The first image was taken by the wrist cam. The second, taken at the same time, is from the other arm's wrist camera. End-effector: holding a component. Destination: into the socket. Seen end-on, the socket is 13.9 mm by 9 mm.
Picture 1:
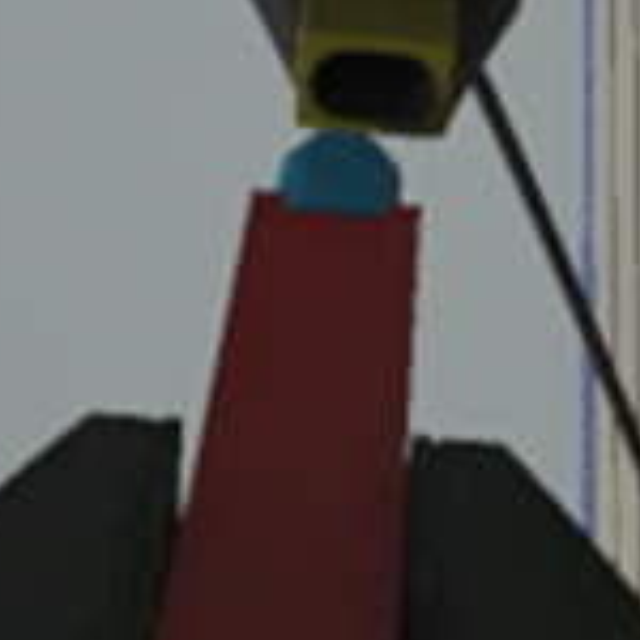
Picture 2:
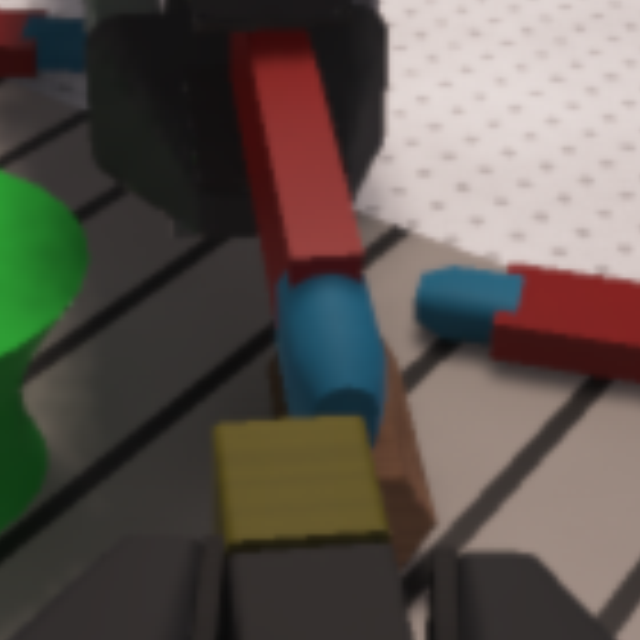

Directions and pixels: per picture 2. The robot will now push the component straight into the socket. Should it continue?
No. Move the component 6.1 mm left and 1.8 mm to the far side. Then guide it straight in.
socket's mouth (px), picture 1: [373, 88]
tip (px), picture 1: [343, 153]
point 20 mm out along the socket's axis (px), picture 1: [366, 193]
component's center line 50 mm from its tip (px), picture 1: [300, 483]
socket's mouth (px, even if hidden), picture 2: [286, 494]
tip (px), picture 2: [345, 426]
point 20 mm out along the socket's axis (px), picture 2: [262, 348]
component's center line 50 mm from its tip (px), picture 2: [280, 119]
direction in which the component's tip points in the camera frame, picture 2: [0.13, 0.58, -0.80]
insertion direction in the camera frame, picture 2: [0.13, 0.56, -0.82]
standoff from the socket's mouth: 5.0 mm
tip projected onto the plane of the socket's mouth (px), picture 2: [353, 465]
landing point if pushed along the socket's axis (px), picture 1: [346, 128]
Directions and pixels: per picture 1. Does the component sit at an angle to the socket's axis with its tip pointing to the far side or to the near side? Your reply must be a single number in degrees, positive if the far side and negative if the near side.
0
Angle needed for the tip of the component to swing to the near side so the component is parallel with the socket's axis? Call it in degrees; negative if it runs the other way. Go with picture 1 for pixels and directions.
0
